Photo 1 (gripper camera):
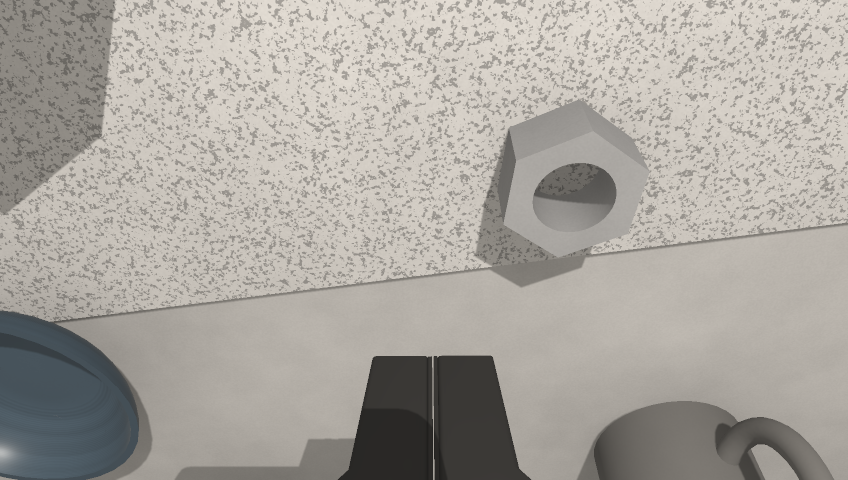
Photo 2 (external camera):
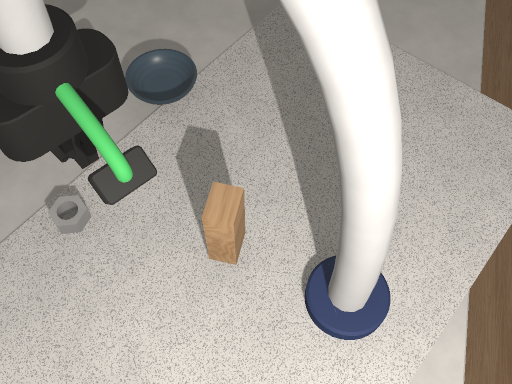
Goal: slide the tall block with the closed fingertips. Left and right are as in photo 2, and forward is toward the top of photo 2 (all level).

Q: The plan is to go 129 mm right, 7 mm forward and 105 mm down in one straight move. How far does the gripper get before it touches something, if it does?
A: About 106 mm
